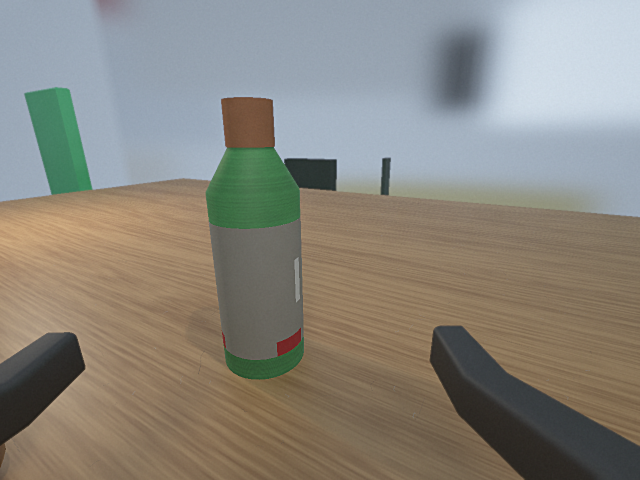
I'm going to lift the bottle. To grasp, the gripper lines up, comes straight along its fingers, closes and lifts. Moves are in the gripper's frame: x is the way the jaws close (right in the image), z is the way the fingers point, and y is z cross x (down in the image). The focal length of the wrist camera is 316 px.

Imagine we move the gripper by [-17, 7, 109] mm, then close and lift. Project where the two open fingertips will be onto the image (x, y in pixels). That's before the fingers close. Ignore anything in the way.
[181, 247] and [339, 245]

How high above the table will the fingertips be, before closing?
81 mm

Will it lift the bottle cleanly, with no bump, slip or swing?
Yes.

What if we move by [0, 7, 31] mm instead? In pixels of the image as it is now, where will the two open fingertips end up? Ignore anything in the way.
[143, 315] and [400, 311]

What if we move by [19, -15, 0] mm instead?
[140, 304] and [506, 298]
